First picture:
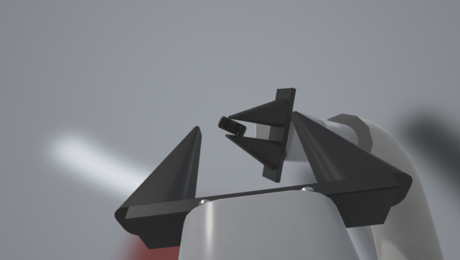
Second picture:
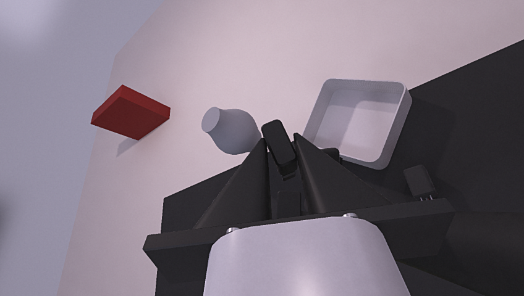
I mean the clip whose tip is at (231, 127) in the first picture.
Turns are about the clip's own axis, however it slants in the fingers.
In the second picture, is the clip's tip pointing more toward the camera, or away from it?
away

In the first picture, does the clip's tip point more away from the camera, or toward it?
toward

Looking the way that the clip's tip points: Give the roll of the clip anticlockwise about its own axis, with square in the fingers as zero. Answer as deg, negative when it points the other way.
15

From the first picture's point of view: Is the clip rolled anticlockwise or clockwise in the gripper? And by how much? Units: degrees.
15° clockwise

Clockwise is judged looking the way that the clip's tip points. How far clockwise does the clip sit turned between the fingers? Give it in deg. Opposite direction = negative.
-15
